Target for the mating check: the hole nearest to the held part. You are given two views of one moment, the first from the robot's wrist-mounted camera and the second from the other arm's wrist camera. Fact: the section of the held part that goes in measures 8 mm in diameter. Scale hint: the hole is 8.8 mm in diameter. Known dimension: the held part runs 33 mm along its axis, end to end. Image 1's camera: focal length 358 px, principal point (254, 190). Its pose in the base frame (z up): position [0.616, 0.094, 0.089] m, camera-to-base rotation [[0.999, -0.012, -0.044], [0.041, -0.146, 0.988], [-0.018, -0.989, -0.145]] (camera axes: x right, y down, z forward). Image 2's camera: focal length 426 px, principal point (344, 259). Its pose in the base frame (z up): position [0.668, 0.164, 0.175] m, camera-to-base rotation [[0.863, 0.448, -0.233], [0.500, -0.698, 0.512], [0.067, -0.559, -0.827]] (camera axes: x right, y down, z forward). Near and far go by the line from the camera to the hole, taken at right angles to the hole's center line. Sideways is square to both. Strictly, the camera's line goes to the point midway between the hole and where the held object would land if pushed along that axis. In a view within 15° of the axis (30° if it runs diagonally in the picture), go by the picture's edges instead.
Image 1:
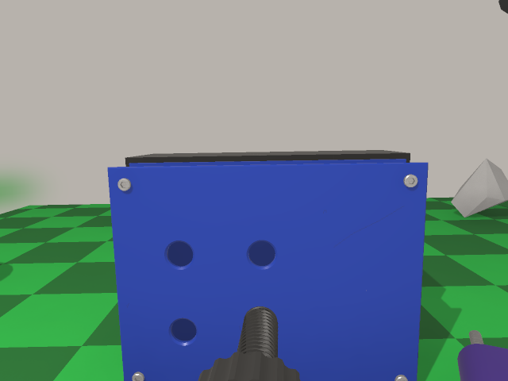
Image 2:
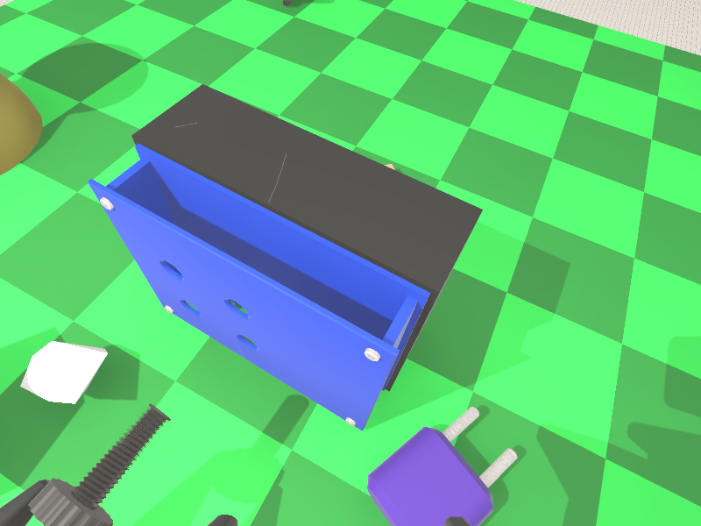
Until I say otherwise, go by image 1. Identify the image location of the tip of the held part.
(260, 321)

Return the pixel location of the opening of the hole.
(261, 254)

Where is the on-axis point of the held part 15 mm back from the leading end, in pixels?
(256, 362)

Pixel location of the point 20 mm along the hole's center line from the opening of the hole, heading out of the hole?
(260, 278)

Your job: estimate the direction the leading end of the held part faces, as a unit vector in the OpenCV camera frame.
[0.07, -0.15, 0.99]

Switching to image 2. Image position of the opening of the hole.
(237, 309)

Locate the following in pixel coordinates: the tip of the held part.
(160, 411)

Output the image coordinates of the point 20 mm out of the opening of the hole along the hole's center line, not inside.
(194, 360)

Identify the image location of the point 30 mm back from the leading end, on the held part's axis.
(70, 515)

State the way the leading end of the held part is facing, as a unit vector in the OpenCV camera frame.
[0.53, -0.68, 0.50]

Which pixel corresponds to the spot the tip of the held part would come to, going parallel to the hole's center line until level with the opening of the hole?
(239, 314)

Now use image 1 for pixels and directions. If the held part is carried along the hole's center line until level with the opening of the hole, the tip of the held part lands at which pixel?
(263, 266)

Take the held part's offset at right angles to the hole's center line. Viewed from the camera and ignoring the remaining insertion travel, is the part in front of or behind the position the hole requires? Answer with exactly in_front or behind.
behind

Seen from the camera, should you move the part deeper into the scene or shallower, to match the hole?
Shallower

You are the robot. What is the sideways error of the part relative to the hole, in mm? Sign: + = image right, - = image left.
+0.6 mm

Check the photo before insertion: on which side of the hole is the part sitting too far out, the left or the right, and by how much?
The right, 0.6 mm

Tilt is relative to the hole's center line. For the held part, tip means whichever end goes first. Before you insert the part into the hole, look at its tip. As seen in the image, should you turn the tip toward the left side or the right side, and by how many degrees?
The left side, 1.8 degrees

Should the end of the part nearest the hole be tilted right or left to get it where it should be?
left

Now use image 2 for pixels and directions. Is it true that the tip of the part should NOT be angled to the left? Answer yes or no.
no
